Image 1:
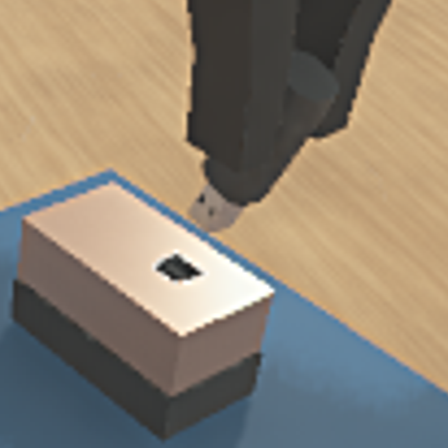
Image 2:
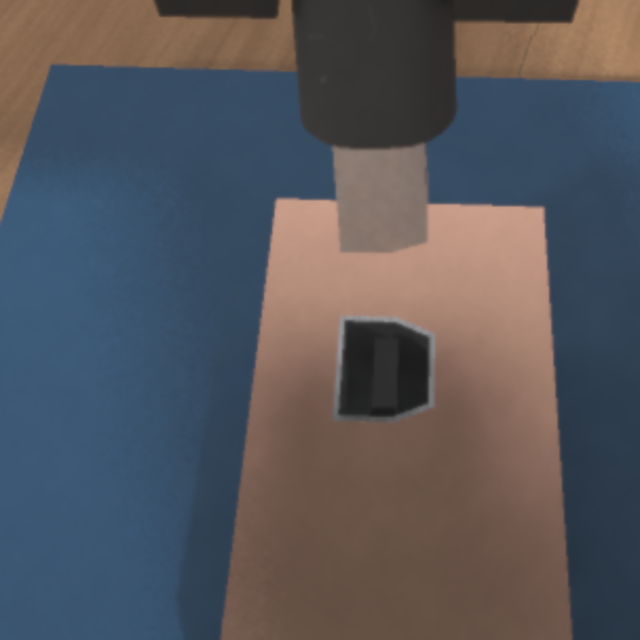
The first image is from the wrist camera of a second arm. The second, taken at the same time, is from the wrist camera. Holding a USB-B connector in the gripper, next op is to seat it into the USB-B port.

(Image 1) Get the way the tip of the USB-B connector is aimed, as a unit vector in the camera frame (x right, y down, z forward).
[-0.32, 0.59, 0.74]
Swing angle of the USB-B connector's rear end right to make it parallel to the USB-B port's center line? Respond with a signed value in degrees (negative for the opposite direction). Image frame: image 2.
2
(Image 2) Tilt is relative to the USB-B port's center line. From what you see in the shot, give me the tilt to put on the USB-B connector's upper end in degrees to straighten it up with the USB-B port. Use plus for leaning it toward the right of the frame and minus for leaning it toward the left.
2°
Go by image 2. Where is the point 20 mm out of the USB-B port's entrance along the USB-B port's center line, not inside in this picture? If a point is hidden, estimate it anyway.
(384, 254)
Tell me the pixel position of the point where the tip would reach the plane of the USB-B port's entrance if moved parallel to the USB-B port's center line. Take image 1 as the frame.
(194, 280)
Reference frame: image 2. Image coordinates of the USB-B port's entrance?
(385, 368)
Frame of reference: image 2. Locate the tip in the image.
(385, 222)
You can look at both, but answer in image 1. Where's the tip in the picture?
(206, 218)
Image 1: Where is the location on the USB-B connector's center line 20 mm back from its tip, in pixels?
(251, 154)
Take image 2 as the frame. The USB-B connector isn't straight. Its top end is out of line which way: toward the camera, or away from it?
away
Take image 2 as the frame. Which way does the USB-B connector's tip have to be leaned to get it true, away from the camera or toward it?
Away
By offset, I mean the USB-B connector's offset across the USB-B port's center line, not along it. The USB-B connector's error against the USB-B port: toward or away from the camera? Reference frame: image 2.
Away
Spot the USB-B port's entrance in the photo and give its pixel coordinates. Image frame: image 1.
(177, 269)
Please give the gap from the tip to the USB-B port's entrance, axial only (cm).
1.62
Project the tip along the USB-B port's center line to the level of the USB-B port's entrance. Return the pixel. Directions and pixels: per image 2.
(386, 314)
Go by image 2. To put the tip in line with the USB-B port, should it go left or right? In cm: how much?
0.01 cm left
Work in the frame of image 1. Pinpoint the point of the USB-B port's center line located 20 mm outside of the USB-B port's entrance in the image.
(191, 191)
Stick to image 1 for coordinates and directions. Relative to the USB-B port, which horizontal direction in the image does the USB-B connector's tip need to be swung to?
Right
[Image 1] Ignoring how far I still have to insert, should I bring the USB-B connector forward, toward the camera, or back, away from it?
I should bring it back.
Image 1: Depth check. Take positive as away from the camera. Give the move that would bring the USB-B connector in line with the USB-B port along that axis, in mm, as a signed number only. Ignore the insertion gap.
+3.2
